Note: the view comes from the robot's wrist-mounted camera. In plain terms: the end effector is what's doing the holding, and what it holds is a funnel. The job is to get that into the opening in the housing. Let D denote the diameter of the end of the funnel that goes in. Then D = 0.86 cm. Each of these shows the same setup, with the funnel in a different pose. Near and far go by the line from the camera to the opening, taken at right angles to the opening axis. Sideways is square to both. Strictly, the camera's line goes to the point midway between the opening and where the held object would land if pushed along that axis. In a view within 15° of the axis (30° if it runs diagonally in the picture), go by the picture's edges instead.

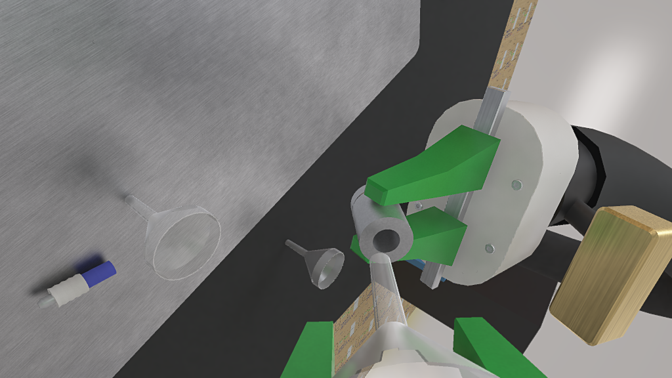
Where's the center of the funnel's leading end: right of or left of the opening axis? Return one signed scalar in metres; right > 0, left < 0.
-0.0043

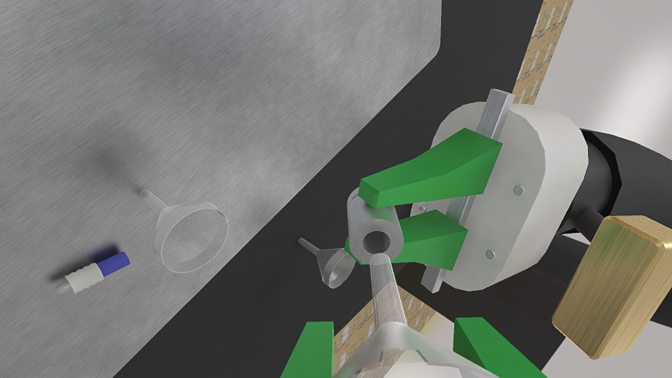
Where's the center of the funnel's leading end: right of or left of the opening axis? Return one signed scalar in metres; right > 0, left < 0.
0.0000
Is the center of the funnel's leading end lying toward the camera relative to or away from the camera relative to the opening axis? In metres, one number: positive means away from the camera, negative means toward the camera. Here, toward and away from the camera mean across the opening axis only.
0.0000

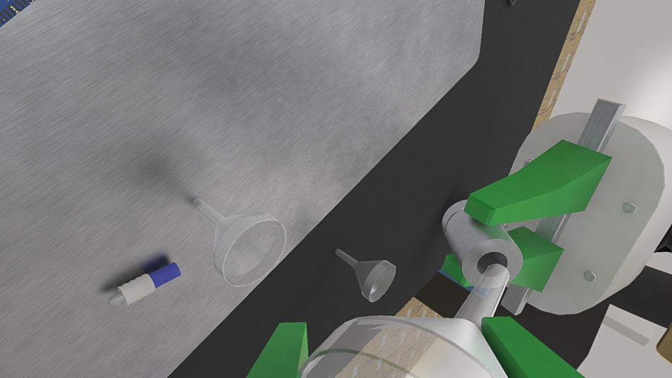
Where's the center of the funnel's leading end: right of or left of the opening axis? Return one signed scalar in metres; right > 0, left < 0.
0.0001

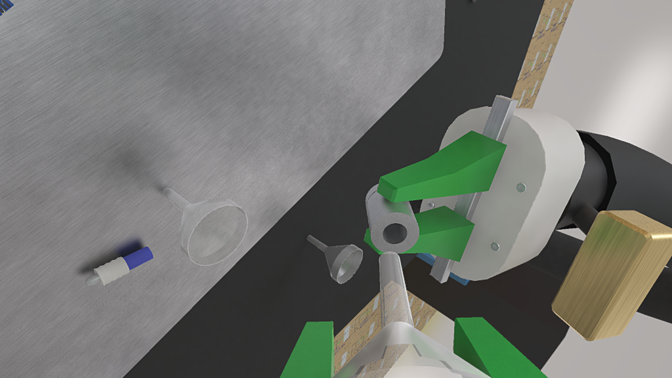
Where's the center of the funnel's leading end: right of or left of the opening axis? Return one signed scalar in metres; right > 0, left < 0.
-0.0042
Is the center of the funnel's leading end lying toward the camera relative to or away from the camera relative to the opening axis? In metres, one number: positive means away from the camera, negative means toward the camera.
-0.0080

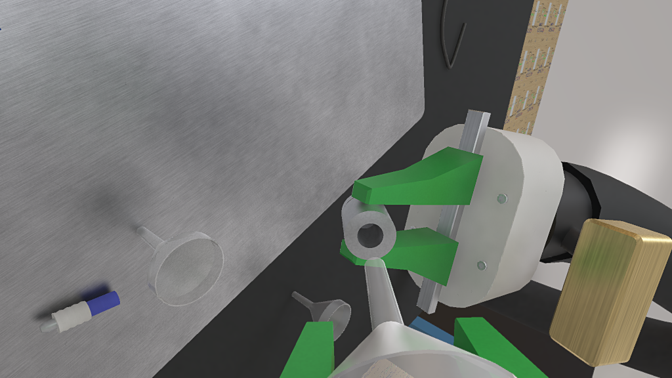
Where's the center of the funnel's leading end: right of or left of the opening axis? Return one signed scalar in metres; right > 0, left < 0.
-0.0015
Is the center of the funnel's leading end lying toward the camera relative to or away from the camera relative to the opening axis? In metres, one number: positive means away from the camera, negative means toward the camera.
0.0037

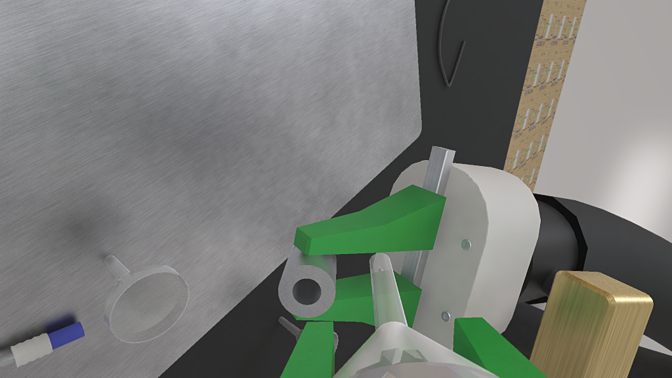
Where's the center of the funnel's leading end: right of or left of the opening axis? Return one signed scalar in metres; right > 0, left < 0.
0.0247
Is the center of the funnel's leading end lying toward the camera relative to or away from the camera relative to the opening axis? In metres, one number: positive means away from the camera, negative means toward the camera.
-0.0112

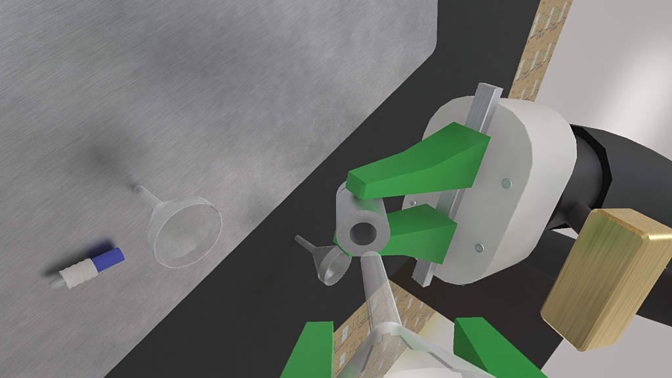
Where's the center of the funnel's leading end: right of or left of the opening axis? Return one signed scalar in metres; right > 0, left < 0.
0.0015
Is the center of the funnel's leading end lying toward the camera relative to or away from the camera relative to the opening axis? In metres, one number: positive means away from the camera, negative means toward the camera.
0.0016

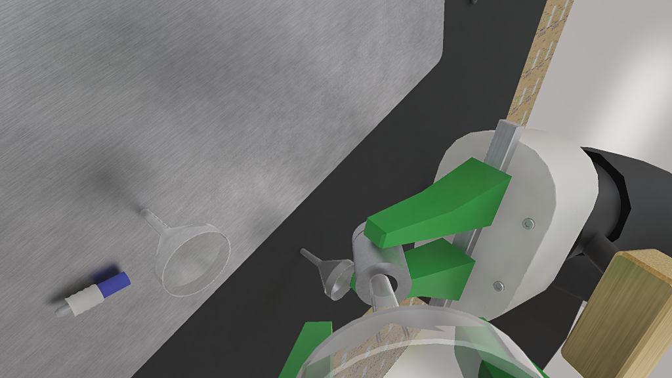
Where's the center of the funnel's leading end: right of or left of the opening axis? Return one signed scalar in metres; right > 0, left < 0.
-0.0013
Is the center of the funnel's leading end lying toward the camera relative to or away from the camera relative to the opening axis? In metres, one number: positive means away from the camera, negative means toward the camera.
-0.0036
